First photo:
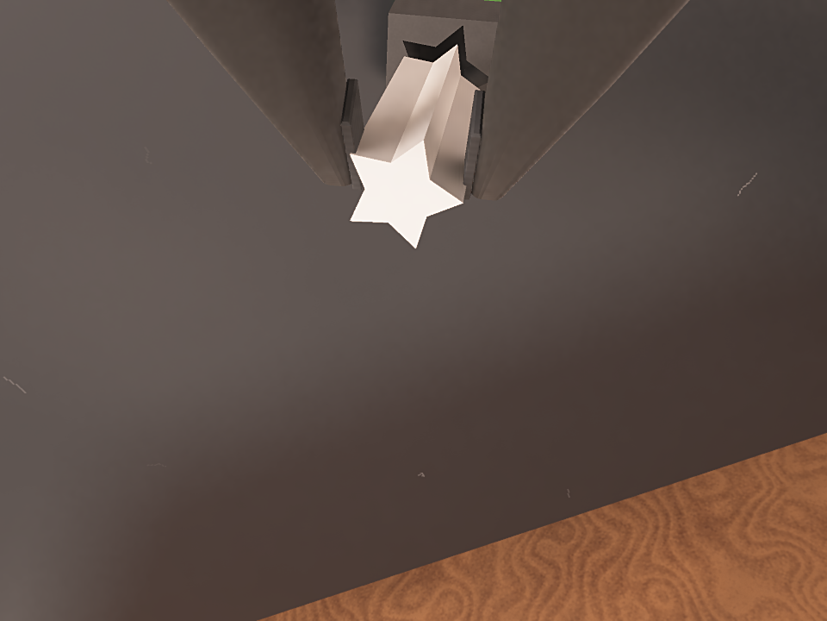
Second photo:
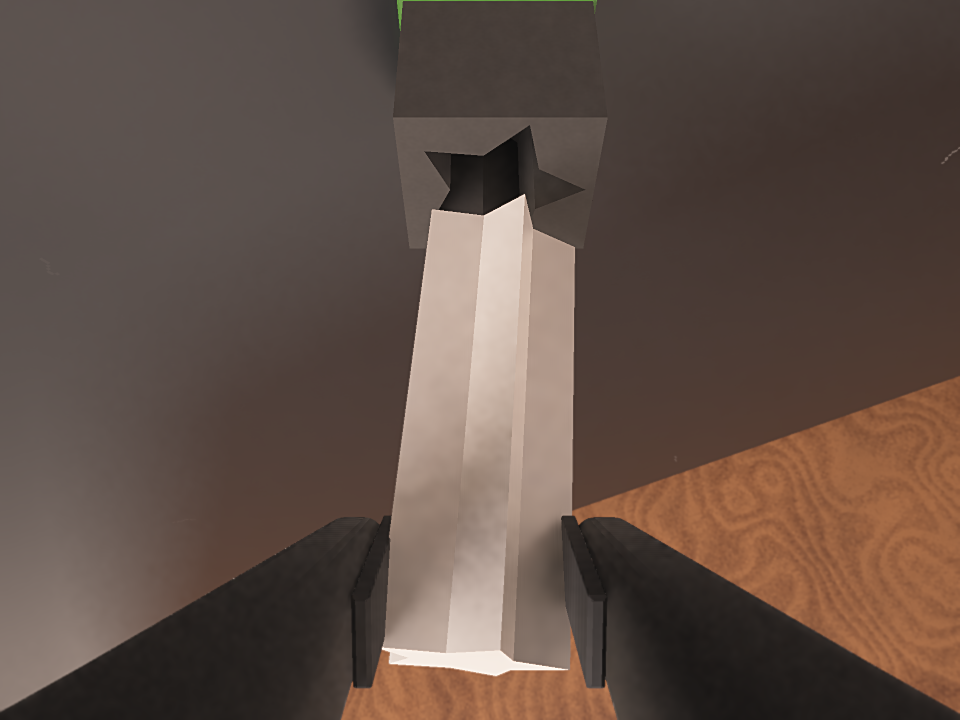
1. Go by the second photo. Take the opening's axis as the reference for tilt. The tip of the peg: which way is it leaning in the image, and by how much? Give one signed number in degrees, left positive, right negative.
-4°

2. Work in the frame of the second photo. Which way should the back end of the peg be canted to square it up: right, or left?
It should be canted right.

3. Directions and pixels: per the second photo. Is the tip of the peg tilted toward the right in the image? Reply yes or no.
yes

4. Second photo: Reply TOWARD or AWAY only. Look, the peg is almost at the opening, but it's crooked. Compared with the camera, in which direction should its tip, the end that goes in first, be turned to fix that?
AWAY

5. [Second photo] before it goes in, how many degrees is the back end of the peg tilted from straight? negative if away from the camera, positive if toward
-2°

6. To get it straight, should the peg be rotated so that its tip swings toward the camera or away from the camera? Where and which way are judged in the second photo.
Away from the camera
